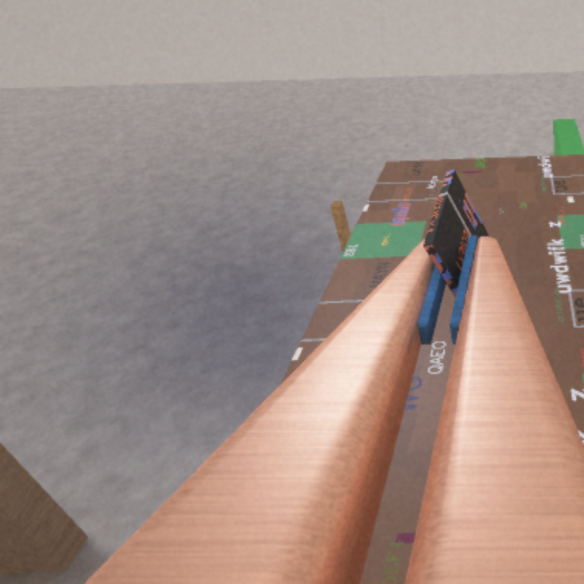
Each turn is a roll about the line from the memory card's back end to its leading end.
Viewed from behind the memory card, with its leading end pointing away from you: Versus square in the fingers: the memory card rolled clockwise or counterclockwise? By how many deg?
20 degrees counterclockwise
